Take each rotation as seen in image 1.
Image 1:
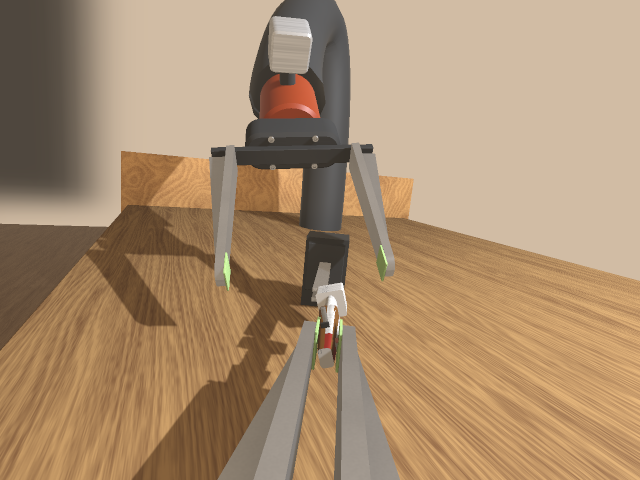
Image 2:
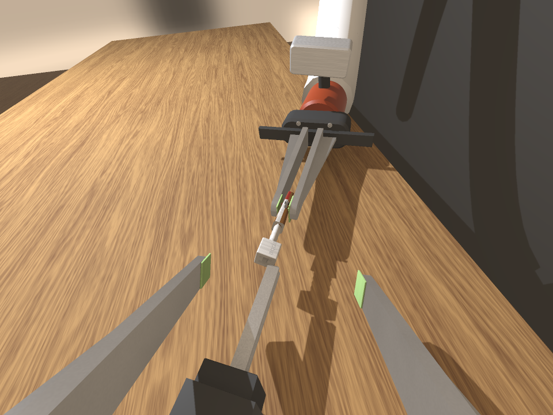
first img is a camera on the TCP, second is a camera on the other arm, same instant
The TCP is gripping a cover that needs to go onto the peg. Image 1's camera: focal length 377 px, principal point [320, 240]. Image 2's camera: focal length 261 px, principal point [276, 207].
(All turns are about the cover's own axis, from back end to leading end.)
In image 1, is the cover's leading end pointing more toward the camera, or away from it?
away
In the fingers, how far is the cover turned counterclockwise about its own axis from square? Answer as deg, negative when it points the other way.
17
